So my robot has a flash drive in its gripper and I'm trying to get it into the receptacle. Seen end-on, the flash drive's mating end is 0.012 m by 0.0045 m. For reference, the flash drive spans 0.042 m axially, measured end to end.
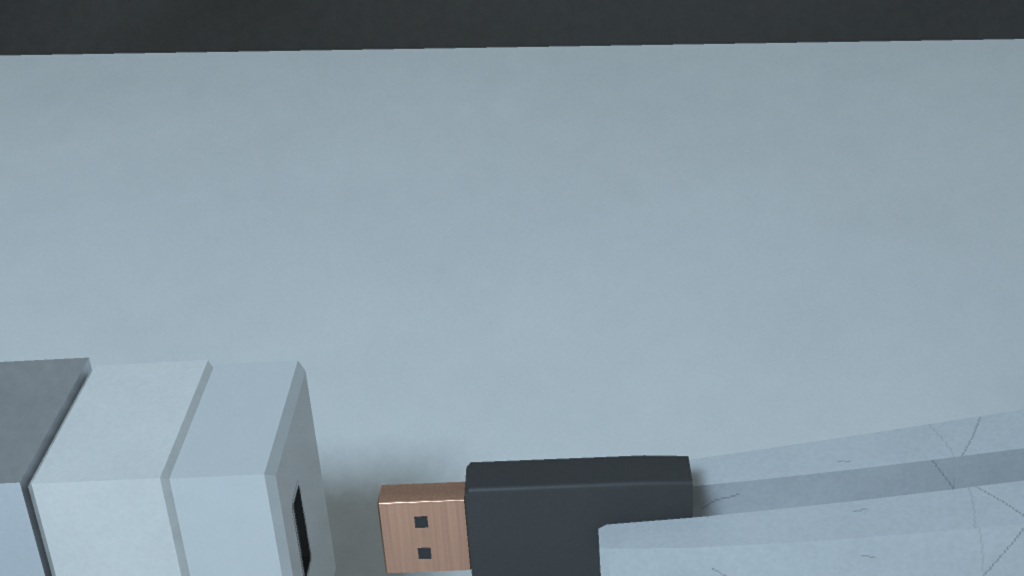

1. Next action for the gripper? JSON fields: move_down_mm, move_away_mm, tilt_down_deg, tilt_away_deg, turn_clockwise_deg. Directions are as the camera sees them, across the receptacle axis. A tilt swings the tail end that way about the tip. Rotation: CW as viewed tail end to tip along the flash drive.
{"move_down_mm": -0.1, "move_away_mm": -0.2, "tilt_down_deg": 0, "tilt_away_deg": 0, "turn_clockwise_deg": 0}
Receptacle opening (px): (301,532)
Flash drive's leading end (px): (382,529)
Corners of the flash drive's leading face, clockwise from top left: (380,483), (388,553), (385,574), (376,503)
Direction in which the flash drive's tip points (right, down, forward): [-1.00, 0.05, 0.04]
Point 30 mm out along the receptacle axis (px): (518,522)
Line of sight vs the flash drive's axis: 82°
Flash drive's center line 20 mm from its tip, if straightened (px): (527,522)
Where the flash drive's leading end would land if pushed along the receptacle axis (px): (302,532)
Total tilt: 0°
